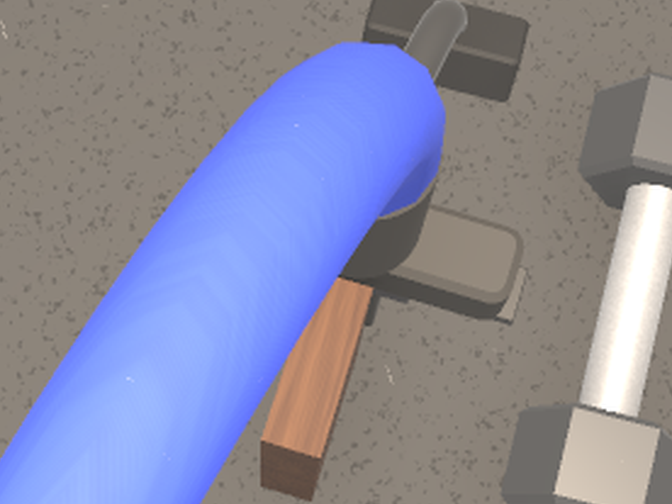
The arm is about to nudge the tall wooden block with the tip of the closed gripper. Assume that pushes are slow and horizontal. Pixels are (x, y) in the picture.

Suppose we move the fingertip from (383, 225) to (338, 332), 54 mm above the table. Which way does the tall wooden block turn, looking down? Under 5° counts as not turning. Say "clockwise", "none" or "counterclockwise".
none
